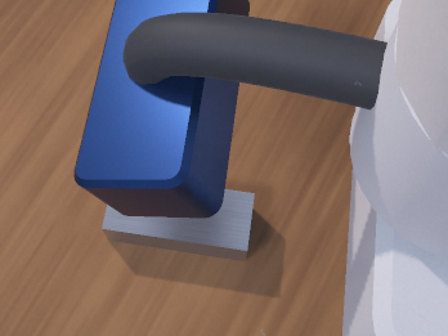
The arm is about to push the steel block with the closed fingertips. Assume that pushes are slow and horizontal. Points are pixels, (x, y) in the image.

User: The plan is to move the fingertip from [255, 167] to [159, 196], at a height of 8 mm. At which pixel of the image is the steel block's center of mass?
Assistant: [179, 217]

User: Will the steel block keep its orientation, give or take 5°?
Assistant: No
